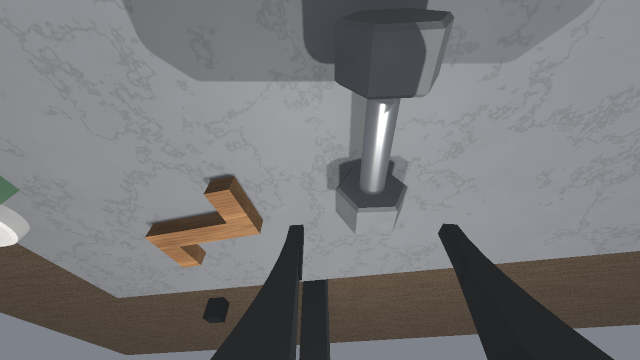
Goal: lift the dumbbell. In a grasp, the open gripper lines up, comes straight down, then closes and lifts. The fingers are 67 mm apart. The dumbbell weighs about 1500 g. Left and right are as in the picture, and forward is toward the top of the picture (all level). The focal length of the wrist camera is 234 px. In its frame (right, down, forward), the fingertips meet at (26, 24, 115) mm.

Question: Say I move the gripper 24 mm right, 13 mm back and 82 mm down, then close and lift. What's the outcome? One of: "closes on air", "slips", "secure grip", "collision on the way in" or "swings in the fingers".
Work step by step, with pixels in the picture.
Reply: Open fingertips: (340, 153) and (424, 152)
Their height above the table: 47 mm
Way in: clear.
Between the pads: nothing. They close 4 mm short of it.
Answer: closes on air

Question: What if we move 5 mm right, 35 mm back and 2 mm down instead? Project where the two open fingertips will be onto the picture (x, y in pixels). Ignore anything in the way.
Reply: (315, 261) and (427, 260)

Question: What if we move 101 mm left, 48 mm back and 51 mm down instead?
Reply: (181, 213) and (267, 213)
